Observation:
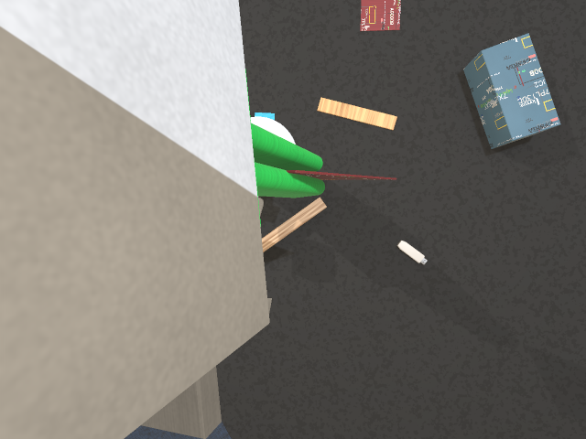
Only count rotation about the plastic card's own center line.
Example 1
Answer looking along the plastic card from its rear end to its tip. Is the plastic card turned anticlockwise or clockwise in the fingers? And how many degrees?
Clockwise, 8°

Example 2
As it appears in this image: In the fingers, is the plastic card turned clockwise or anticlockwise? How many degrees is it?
Clockwise, 8°

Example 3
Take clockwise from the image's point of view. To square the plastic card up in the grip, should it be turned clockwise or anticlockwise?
Anticlockwise

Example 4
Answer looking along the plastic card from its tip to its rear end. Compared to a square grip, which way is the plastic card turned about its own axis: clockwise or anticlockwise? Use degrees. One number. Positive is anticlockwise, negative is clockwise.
+8
